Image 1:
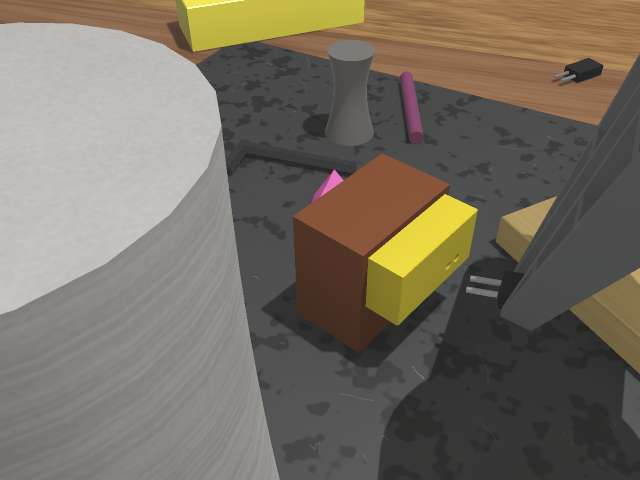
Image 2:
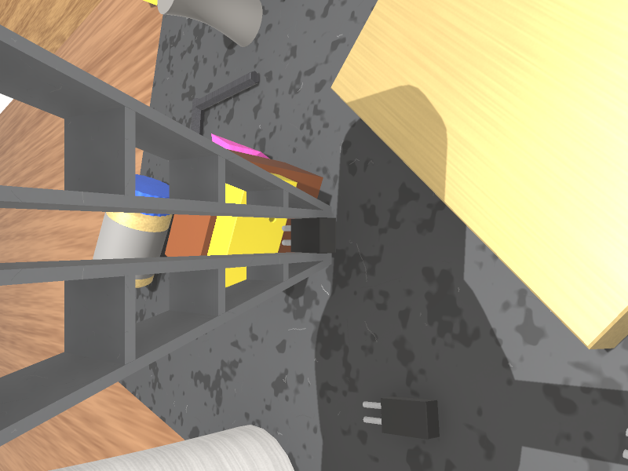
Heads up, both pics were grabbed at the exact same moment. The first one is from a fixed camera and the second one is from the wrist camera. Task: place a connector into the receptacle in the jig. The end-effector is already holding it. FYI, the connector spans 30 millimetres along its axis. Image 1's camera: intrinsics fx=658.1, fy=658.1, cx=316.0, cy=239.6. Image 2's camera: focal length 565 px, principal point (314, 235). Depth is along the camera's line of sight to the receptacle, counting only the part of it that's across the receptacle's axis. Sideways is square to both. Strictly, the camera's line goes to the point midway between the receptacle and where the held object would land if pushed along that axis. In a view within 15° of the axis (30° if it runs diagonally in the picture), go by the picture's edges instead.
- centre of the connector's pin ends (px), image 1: (468, 283)
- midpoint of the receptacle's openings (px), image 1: (452, 261)
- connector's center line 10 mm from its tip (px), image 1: (499, 289)
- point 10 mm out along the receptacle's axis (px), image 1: (477, 275)
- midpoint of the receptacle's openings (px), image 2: (274, 212)
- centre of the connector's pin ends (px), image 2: (284, 235)
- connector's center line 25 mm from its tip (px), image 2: (320, 235)
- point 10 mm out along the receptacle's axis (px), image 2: (289, 219)
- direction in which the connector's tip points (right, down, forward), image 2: [-0.50, 0.00, 0.86]
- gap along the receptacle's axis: 10.1 mm
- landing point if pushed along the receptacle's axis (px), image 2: (269, 227)
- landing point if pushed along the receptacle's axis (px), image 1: (443, 269)
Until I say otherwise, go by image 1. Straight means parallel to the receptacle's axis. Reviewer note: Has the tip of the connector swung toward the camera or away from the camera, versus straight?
The tip has swung 5° toward the camera.
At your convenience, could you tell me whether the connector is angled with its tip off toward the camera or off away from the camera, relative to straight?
Toward
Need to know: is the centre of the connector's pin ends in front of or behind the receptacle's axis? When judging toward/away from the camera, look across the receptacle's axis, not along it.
in front
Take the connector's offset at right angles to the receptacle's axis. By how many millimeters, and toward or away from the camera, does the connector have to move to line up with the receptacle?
4.3 mm away from the camera.
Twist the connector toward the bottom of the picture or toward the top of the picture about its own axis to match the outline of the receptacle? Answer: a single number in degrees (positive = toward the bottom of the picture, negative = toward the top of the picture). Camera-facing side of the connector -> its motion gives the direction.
-7
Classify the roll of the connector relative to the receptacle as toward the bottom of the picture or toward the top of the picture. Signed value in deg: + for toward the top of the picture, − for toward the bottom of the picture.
-7
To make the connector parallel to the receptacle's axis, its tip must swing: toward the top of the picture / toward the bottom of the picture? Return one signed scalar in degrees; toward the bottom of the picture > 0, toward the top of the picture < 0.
-19
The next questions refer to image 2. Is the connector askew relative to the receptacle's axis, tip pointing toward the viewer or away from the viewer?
away
